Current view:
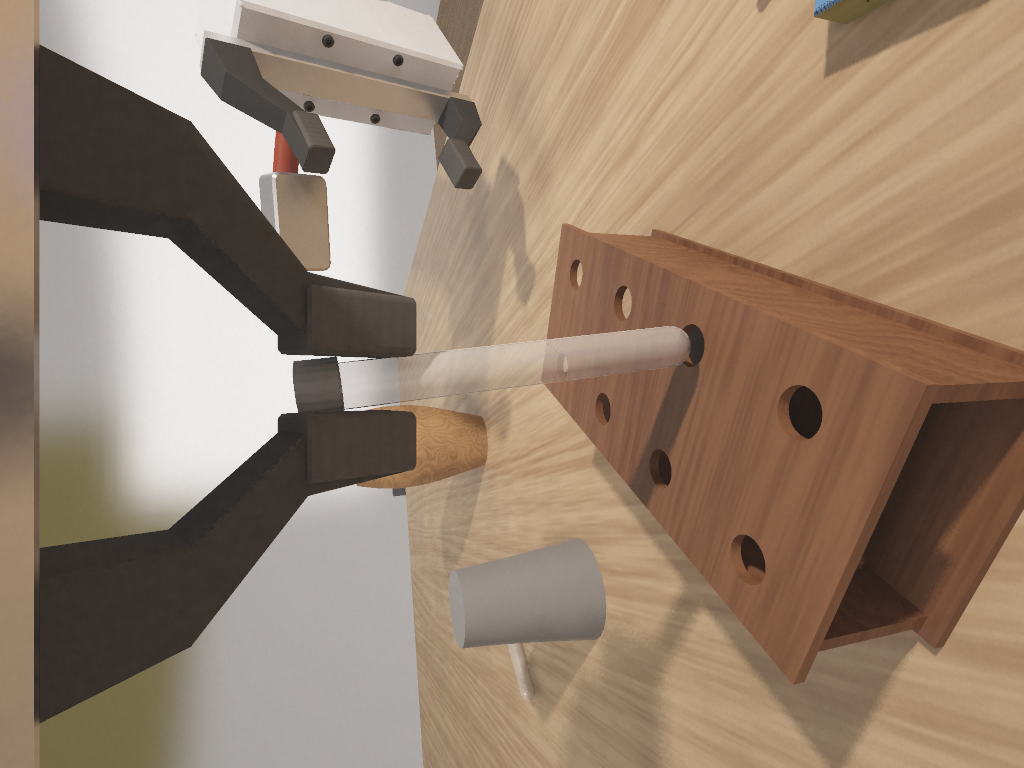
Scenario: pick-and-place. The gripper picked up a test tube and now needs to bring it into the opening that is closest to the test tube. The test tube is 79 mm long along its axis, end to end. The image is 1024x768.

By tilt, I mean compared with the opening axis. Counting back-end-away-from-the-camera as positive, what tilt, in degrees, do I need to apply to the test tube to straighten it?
-3.1 degrees

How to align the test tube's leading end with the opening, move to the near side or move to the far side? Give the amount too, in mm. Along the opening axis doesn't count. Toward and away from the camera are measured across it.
far side, 3 mm

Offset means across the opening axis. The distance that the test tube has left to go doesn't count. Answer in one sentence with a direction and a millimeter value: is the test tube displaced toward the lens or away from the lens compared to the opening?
It is displaced 3 mm toward the lens.

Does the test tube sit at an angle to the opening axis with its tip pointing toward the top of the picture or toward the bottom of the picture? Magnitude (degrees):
up, 5.4°

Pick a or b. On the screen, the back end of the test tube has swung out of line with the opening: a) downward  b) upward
a
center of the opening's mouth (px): [690, 345]
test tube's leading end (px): [687, 344]
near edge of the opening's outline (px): [704, 345]
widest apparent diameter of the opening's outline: 43 px
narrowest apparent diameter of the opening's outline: 27 px
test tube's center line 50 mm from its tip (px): [459, 372]
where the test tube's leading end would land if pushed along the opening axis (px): [699, 344]
